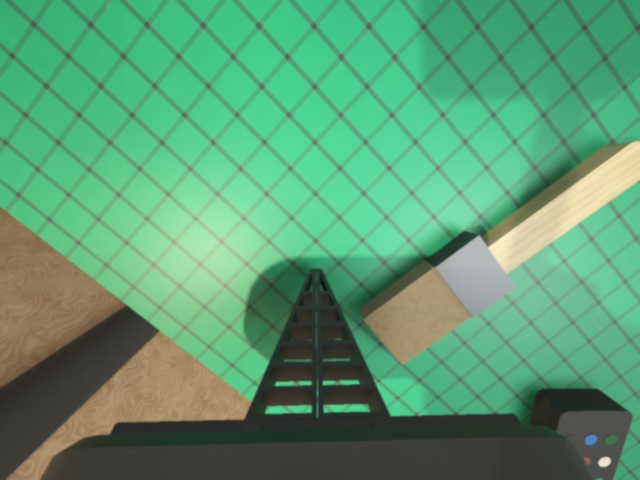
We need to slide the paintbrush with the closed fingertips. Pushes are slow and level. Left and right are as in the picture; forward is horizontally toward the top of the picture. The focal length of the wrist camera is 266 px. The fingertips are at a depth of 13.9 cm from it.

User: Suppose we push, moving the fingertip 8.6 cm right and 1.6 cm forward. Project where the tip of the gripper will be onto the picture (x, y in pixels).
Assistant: [482, 243]

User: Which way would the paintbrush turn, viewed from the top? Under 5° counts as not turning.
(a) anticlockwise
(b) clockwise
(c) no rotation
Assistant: c
